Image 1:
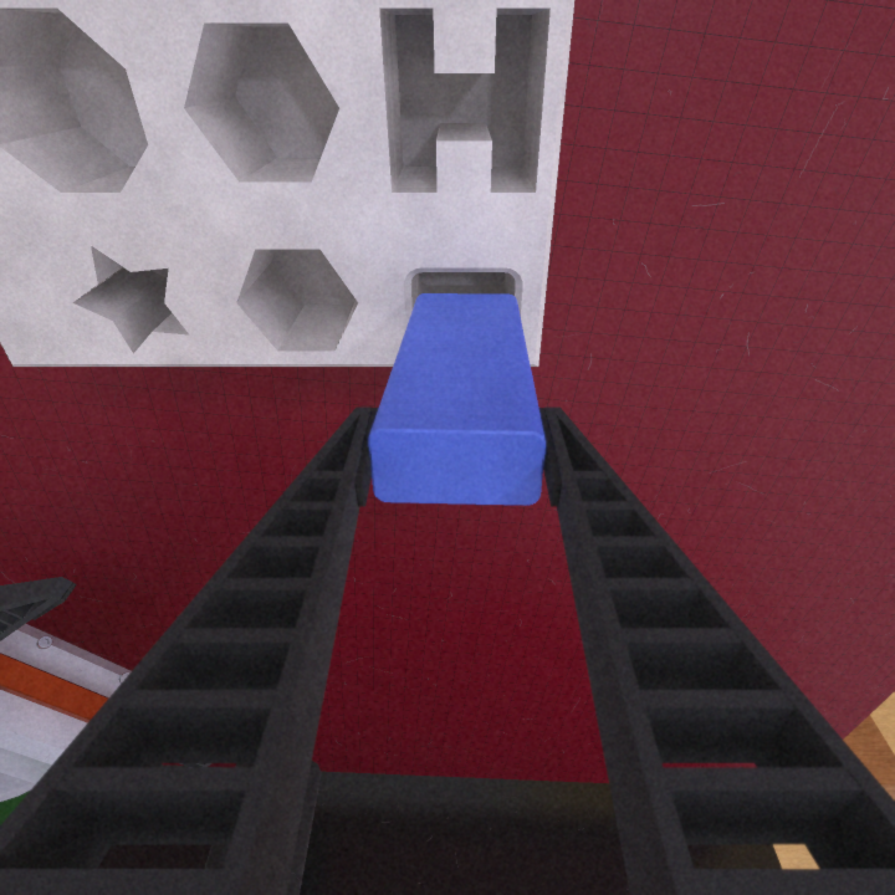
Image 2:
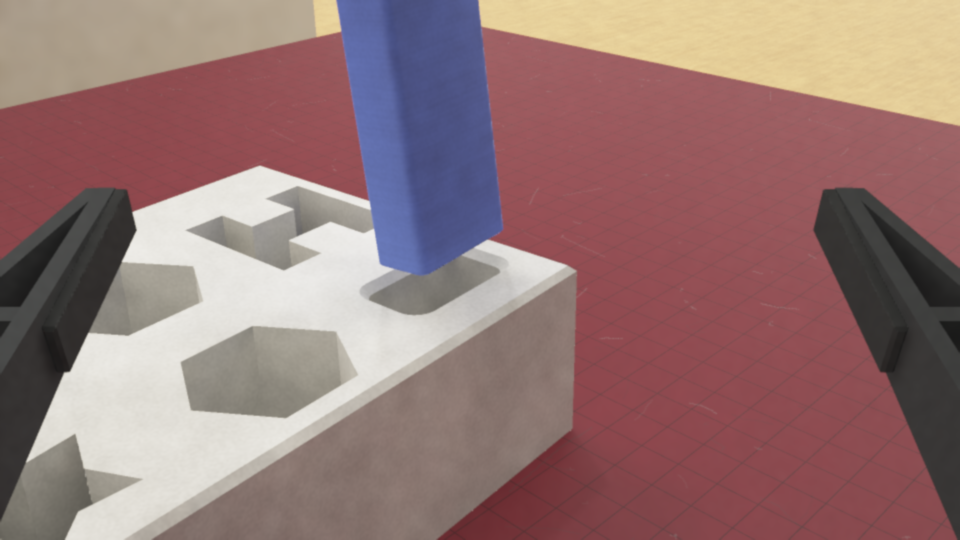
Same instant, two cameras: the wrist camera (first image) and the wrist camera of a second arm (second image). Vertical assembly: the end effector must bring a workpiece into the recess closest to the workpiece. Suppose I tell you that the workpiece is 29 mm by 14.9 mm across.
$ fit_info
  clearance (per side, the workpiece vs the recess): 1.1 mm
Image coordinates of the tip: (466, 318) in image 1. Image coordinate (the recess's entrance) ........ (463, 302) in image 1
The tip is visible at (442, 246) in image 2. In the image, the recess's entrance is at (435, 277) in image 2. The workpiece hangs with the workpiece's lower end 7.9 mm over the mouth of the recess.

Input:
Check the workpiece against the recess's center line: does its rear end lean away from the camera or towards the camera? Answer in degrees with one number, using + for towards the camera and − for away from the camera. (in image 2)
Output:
-2
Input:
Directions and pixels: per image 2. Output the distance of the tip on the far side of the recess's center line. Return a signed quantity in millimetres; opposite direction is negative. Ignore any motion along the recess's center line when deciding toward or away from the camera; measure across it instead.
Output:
0
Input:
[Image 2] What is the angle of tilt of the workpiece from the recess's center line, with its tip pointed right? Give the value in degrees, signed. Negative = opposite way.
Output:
+5
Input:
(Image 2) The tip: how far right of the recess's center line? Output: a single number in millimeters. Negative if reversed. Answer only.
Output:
+2
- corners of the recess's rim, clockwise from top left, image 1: (409, 274), (516, 274), (513, 329), (412, 329)
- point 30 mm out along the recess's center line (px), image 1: (464, 347)
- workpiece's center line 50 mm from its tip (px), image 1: (461, 394)
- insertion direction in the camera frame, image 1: [0.00, -0.60, 0.80]
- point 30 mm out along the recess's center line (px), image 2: (430, 154)
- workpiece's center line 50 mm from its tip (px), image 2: (412, 25)
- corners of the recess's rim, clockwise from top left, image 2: (361, 291), (451, 244), (506, 263), (417, 313)
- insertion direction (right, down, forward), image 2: [0.02, 0.90, 0.44]
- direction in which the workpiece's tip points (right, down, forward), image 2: [0.11, 0.91, 0.41]
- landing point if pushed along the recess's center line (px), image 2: (444, 277)
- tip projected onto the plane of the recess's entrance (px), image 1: (466, 308)
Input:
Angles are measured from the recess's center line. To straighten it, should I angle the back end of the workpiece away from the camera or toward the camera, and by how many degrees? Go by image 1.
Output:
Away from the camera, 5 degrees
